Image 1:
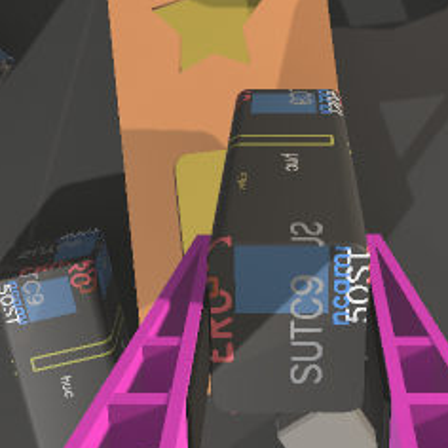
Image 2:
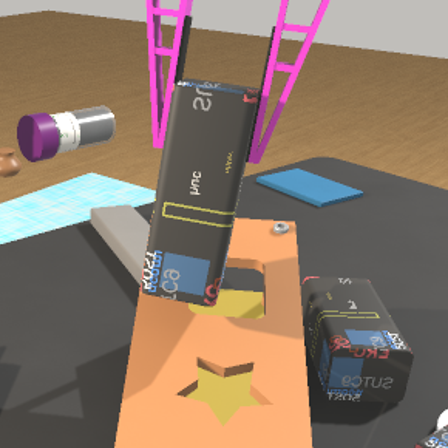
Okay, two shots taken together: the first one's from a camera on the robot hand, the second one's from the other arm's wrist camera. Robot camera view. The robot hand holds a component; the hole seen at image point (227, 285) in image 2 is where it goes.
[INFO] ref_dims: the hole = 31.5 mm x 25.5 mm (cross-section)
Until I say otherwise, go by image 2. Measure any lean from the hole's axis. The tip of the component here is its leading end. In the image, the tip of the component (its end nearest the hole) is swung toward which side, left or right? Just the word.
left
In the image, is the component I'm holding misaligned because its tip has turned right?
No
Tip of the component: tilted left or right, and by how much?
Left by 4.9°
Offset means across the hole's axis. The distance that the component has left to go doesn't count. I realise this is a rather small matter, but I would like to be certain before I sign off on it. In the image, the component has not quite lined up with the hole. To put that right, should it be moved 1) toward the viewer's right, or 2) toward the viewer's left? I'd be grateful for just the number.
1
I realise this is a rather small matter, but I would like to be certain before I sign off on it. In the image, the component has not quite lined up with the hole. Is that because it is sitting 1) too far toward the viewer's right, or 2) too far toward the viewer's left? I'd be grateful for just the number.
2
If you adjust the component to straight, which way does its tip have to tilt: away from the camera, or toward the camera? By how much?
Away from the camera, 21.3 degrees
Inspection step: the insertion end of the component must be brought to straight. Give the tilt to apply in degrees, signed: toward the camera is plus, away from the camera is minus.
-21.3°
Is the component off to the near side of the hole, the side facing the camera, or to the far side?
near
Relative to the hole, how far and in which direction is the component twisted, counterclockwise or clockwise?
It's twisted 6.3° clockwise.
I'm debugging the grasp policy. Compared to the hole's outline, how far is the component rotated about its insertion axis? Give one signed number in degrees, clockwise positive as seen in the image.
6.3°
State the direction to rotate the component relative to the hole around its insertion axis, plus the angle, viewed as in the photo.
counterclockwise, 6.3°
